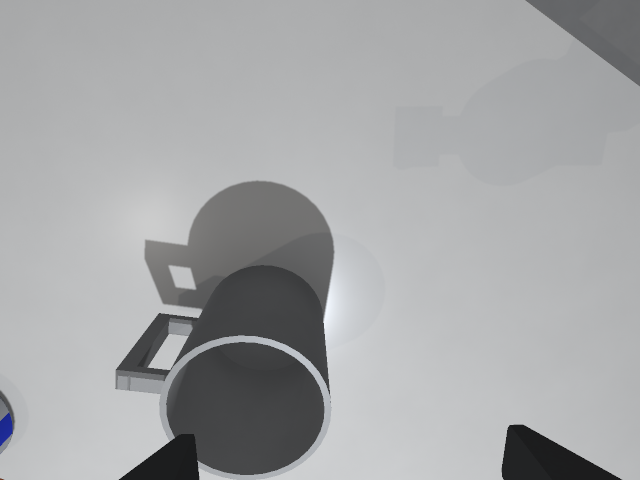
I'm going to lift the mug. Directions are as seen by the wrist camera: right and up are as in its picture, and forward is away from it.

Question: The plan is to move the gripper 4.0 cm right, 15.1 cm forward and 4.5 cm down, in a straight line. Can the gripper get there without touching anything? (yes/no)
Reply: no

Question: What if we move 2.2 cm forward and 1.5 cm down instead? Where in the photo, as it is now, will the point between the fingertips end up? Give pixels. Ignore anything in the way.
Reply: (346, 465)

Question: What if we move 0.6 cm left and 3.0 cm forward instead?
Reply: (326, 403)

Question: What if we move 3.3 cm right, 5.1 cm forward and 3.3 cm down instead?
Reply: (432, 471)

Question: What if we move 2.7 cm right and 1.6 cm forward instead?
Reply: (446, 424)
